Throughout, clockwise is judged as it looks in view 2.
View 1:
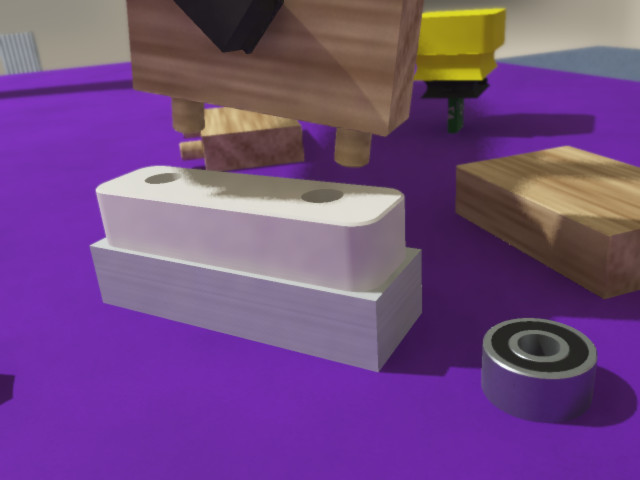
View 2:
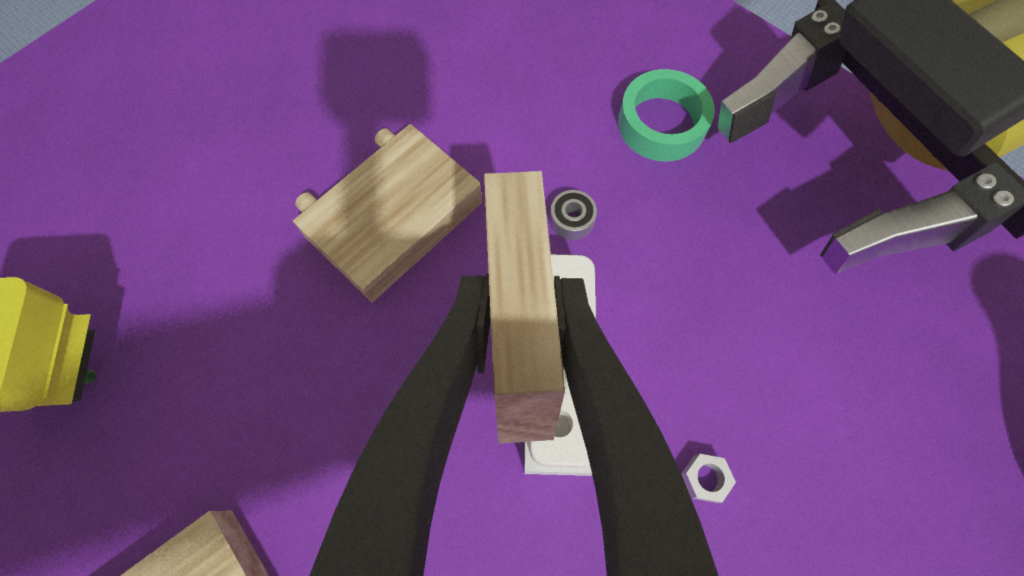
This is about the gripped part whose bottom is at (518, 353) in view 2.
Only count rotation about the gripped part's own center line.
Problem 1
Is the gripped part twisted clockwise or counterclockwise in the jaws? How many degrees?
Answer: counterclockwise, 5°
